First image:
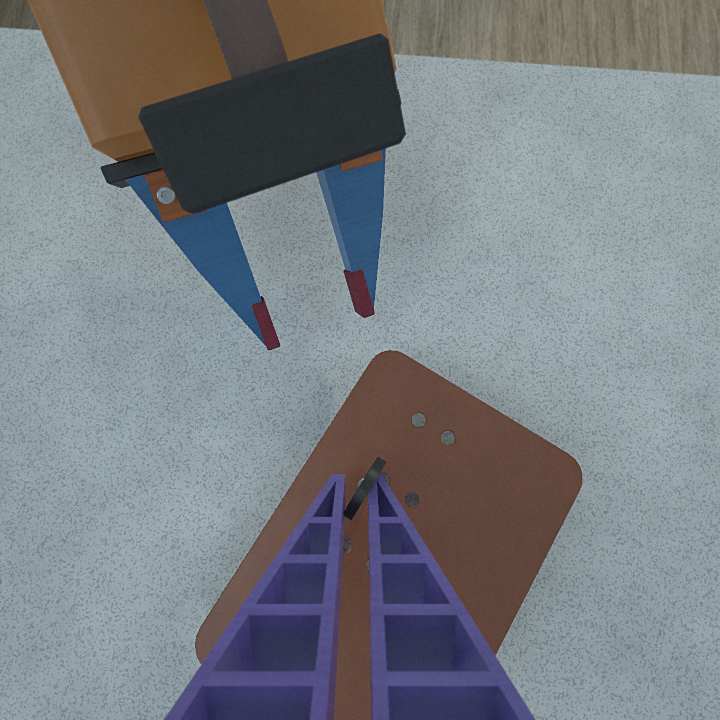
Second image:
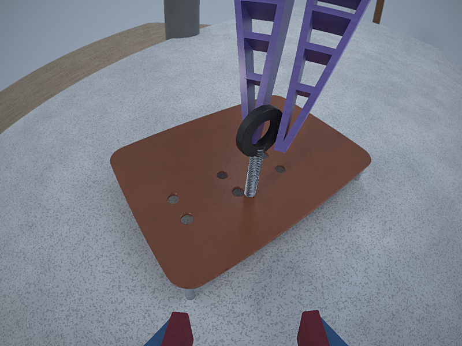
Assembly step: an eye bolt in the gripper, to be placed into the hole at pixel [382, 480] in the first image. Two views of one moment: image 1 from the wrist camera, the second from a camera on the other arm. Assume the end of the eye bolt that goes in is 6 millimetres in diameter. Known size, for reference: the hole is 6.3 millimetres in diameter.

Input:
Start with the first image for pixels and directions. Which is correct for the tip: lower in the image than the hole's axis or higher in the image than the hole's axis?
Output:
lower

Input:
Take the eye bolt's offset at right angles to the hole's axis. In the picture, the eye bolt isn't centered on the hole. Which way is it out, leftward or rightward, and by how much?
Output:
Leftward, 6 mm

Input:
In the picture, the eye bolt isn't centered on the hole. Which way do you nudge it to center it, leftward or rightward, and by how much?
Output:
Rightward, 6 mm

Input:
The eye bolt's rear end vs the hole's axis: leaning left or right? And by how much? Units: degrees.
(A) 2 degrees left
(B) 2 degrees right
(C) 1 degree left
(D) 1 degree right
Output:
A

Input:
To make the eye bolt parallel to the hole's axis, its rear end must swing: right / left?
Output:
right
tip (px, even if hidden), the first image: (368, 482)
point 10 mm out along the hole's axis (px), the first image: (383, 481)
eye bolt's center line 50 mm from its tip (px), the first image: (363, 489)
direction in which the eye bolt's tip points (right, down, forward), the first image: [0.04, 0.22, 0.98]
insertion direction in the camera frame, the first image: [0.00, 0.21, 0.98]
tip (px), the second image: (249, 193)
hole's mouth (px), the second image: (238, 191)
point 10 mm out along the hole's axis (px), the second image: (239, 178)
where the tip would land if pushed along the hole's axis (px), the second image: (249, 193)
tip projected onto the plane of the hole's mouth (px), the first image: (368, 482)
